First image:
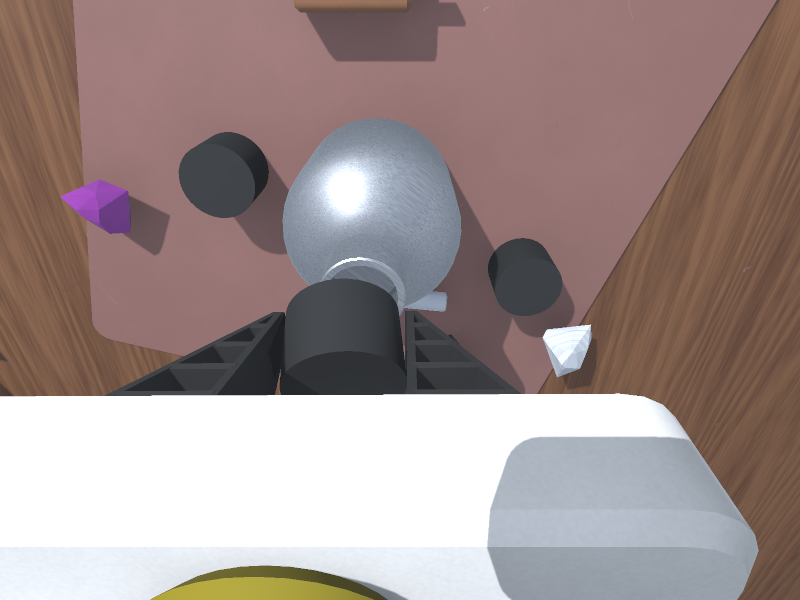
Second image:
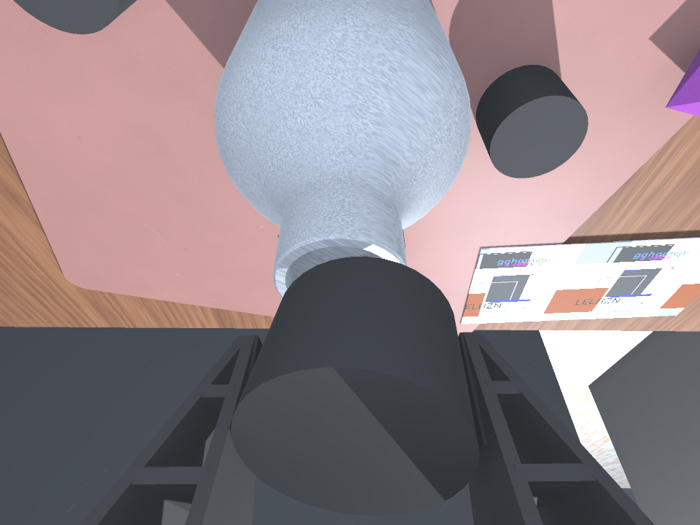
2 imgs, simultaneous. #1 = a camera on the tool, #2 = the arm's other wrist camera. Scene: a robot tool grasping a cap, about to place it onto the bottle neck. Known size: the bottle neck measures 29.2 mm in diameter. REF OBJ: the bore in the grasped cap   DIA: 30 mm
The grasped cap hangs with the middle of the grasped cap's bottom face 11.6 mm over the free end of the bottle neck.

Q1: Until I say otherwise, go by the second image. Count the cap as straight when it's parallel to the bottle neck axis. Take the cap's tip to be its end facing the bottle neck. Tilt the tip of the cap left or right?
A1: Left
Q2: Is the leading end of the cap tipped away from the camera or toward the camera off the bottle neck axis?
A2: Away
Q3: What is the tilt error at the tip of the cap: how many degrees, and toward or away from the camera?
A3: 17° away from the camera
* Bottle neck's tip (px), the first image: (362, 298)
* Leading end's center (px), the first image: (343, 317)
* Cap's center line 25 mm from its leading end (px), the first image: (344, 387)
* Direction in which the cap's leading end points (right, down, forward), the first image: [-0.10, -0.74, 0.66]
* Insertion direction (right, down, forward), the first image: [0.01, -0.52, 0.85]
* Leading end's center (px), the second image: (364, 331)
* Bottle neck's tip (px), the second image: (340, 284)
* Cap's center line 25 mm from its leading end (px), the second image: (351, 451)
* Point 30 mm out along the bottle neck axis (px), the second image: (338, 428)
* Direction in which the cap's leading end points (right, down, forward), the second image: [0.11, -0.53, 0.84]
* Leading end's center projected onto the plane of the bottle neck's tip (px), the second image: (363, 283)
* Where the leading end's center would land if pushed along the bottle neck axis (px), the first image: (347, 297)
